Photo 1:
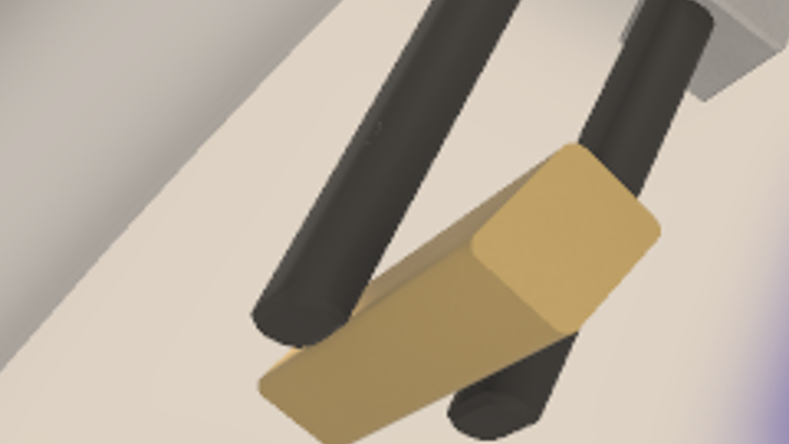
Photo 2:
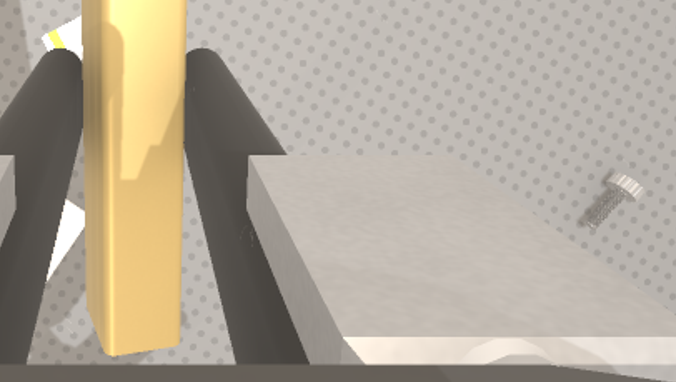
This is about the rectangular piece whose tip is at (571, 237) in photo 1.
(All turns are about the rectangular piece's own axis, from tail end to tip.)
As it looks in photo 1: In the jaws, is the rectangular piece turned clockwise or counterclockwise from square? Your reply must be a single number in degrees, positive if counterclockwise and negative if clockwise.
-15
